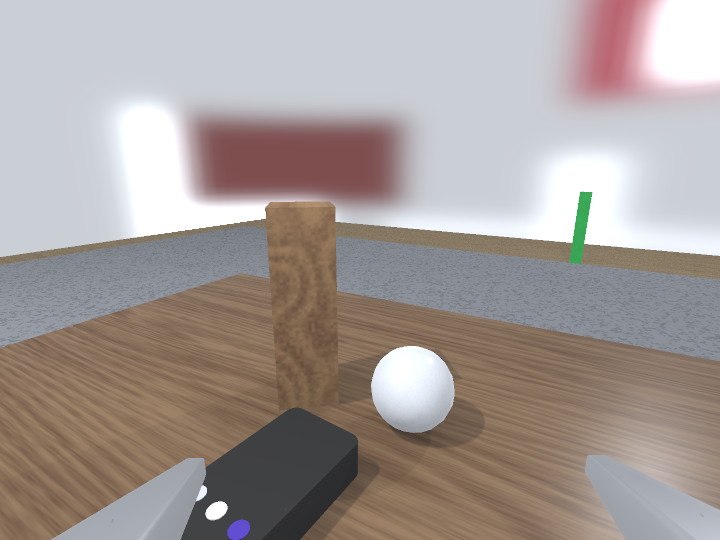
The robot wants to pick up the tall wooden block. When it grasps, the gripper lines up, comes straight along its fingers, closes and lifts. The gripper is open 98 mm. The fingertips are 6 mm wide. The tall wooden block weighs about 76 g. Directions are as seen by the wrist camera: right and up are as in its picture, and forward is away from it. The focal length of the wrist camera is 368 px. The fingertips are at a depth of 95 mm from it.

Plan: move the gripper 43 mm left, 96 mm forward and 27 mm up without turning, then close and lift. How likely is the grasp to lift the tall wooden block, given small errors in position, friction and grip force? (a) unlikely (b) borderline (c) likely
a

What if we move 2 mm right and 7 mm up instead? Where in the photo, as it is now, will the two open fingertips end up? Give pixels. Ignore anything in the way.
(213, 437) and (594, 434)
